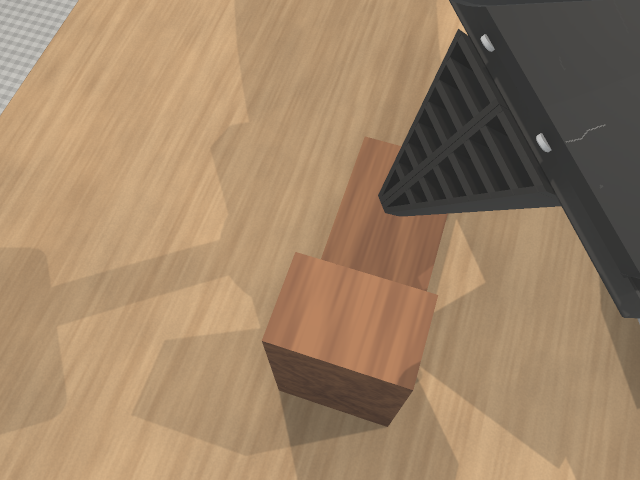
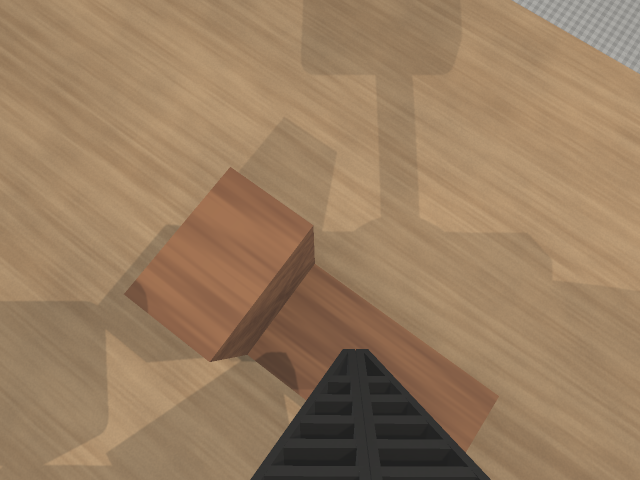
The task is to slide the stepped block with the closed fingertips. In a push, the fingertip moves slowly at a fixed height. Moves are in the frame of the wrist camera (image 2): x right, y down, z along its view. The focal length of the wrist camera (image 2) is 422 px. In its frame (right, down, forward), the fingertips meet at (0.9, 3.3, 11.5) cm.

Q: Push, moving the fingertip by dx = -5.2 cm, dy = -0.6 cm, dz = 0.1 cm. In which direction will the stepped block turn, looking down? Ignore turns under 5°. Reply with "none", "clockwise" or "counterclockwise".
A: clockwise
